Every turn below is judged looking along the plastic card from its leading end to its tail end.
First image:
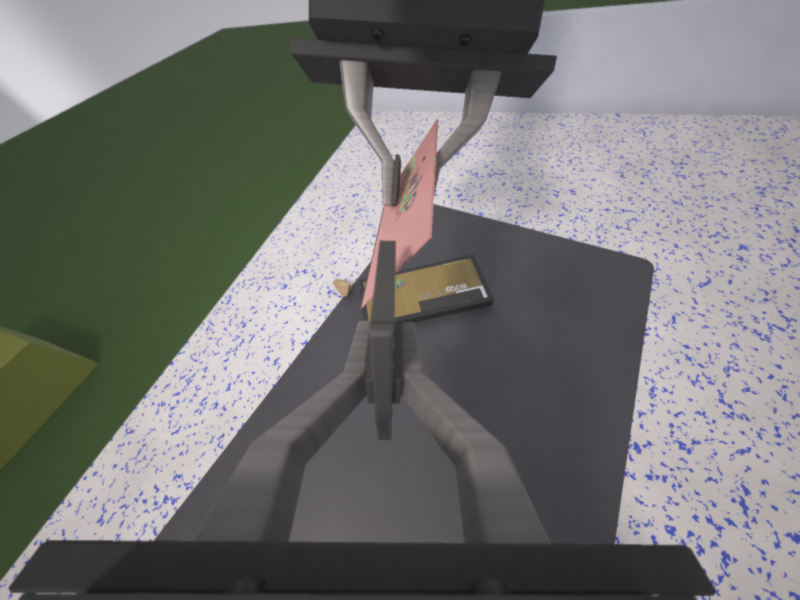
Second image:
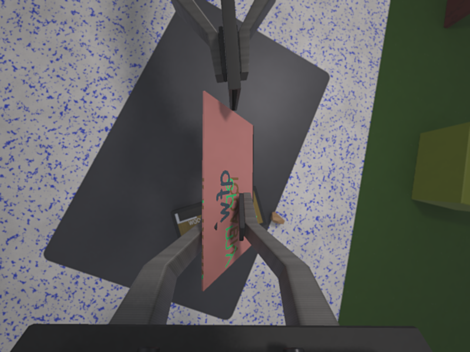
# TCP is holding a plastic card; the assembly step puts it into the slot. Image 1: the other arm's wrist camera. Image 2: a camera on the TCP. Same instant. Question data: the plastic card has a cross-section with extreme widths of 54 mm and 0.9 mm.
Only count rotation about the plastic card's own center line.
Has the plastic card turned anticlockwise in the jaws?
No
